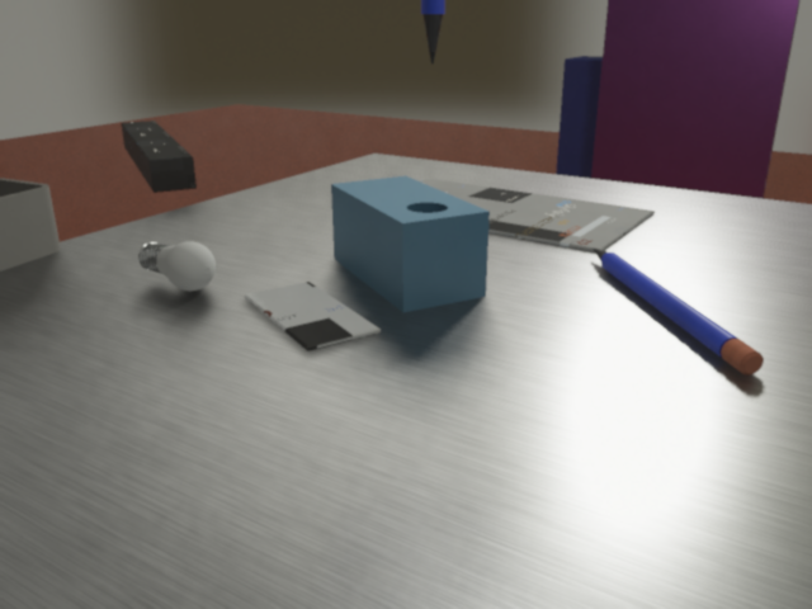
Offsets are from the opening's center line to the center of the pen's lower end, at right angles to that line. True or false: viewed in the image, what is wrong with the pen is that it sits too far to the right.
True
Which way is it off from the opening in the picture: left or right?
Right
